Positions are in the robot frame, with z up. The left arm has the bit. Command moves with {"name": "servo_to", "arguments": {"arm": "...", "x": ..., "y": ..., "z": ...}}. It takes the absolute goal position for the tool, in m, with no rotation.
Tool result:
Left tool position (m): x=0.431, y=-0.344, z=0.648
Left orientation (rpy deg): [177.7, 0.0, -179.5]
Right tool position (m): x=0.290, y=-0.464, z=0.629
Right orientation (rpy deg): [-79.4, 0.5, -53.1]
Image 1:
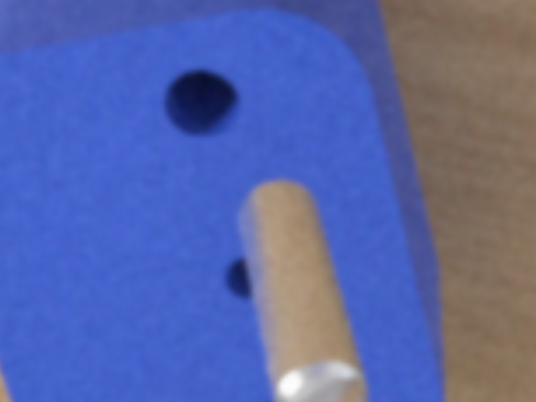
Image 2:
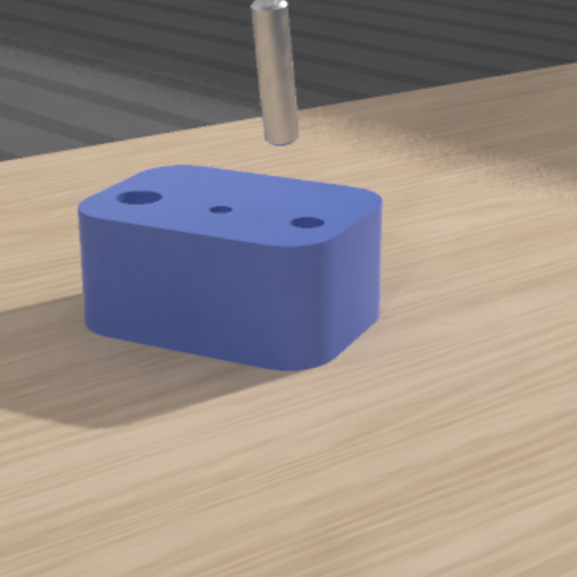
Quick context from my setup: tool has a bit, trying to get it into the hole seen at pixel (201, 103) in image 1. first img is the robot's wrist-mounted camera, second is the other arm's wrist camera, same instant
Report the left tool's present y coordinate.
-0.344 m
